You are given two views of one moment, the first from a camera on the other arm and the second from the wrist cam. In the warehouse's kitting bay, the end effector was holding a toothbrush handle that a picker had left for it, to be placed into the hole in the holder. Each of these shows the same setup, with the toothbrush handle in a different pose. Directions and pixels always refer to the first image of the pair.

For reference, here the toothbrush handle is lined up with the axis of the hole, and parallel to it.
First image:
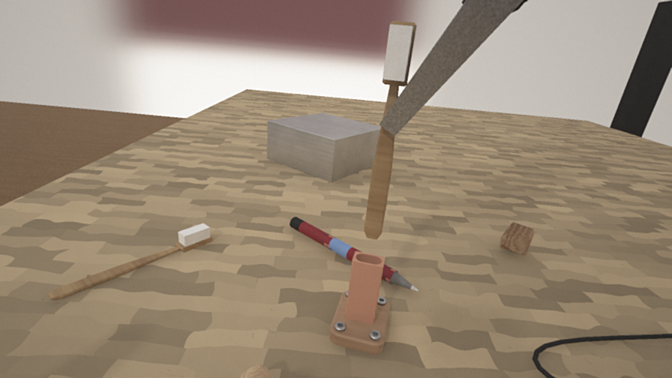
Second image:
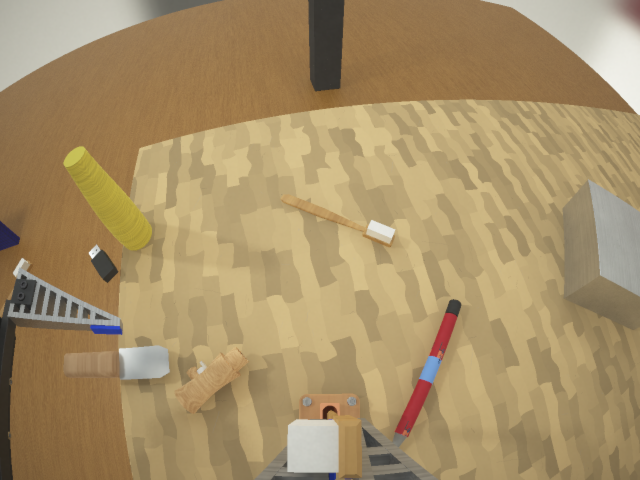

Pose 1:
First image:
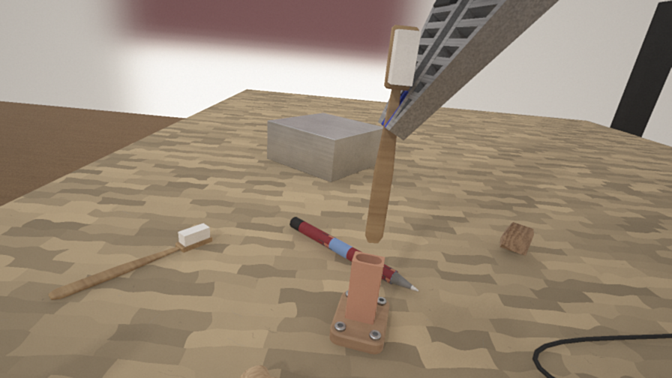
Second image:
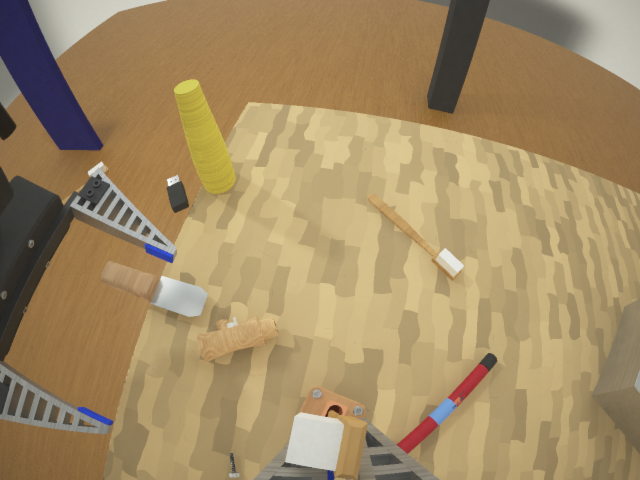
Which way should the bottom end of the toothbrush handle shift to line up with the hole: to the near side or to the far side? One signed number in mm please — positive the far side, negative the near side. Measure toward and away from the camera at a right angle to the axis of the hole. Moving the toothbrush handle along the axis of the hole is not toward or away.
1.4
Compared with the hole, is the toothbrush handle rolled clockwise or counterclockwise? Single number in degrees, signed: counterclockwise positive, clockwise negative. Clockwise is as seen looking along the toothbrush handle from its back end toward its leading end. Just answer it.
14
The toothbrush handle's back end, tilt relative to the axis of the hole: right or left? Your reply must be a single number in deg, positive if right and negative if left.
0
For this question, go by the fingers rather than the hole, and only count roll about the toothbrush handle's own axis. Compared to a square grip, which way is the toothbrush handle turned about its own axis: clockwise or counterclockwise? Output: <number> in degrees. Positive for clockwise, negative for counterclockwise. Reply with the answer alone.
10
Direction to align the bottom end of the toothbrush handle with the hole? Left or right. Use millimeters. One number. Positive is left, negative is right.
0.9
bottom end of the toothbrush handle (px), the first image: (373, 242)

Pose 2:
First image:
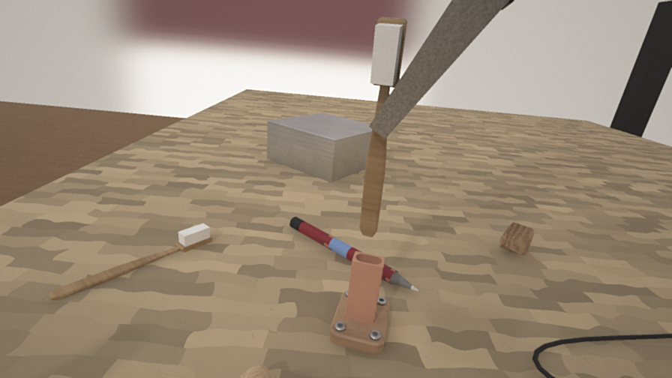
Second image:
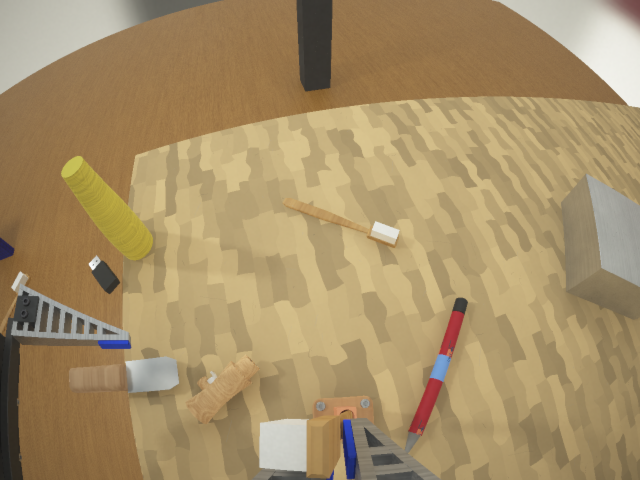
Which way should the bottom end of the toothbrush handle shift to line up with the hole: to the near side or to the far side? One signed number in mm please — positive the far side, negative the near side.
-0.2
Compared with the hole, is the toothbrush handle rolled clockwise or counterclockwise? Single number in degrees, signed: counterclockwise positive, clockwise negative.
-2
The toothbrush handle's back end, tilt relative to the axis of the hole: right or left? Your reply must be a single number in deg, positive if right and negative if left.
-1
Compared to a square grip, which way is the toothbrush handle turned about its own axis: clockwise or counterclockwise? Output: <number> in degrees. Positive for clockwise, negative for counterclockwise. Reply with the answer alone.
0
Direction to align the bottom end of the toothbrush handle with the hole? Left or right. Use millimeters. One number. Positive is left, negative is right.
-2.4
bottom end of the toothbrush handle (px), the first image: (367, 235)

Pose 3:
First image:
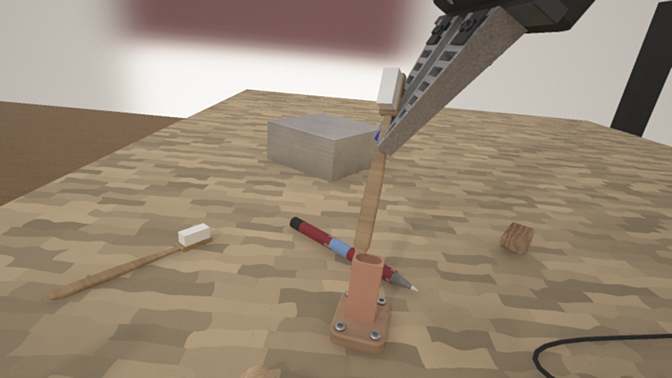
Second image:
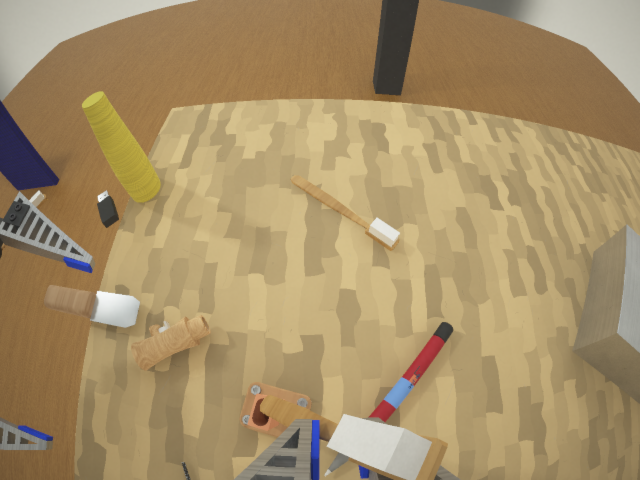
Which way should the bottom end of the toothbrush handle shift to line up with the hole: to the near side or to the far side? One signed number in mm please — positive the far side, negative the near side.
-0.5
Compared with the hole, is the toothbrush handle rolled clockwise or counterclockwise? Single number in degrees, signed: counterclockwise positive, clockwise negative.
-15
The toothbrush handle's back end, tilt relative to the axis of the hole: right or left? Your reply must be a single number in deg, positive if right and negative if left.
4
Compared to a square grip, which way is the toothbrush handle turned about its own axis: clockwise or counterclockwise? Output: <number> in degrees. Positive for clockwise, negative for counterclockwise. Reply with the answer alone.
31
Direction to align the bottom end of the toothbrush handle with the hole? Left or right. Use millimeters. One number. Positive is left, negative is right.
-5.2
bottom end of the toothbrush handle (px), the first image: (360, 252)

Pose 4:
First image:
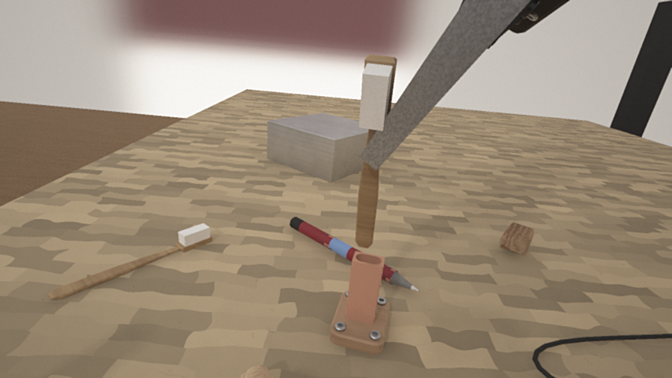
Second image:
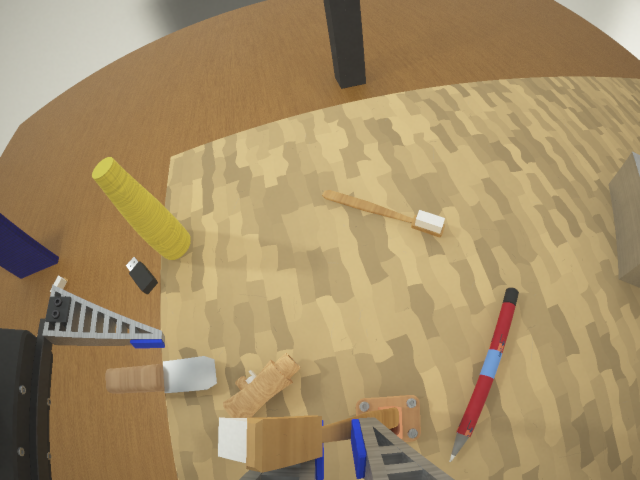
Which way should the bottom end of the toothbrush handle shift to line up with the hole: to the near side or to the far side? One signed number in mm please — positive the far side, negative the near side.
-2.7
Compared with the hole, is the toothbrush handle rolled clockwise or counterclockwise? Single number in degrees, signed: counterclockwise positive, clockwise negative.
0
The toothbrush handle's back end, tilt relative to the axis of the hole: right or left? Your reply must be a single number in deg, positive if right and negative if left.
-1
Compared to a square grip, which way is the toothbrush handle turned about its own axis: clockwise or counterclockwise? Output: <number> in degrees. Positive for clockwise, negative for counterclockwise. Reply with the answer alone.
0
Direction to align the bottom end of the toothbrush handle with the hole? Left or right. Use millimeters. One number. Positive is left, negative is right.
-3.9
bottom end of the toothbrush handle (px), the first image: (363, 246)

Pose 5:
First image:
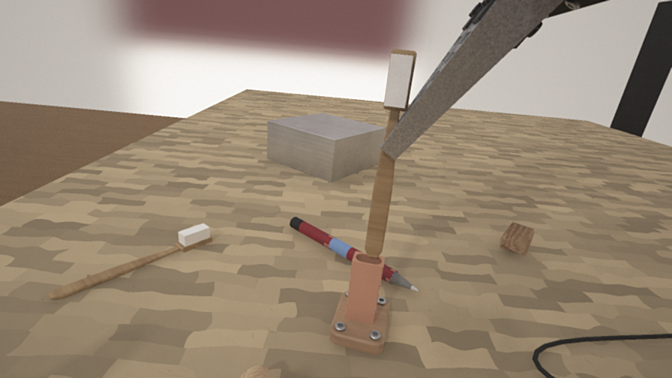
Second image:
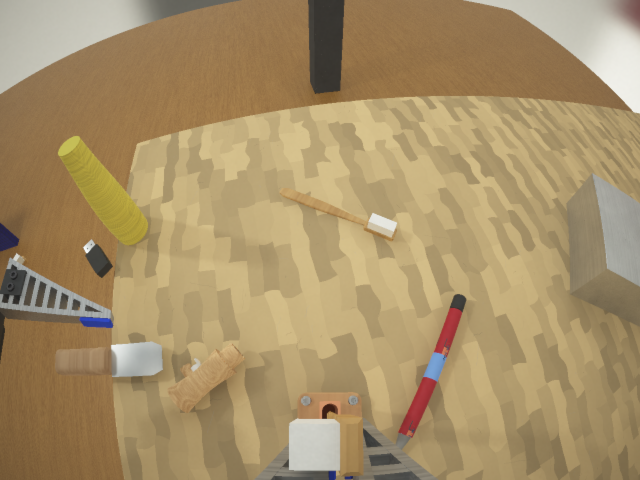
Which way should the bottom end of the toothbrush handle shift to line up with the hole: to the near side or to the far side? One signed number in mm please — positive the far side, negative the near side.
0.3
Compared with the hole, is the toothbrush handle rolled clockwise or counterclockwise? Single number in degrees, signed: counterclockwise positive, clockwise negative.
0
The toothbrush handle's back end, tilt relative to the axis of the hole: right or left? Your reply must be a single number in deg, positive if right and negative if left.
0
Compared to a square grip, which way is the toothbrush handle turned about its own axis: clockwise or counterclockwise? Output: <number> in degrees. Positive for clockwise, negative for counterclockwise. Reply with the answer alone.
0
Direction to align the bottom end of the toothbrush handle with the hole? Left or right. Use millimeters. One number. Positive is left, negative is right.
1.7
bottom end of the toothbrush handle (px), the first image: (372, 256)
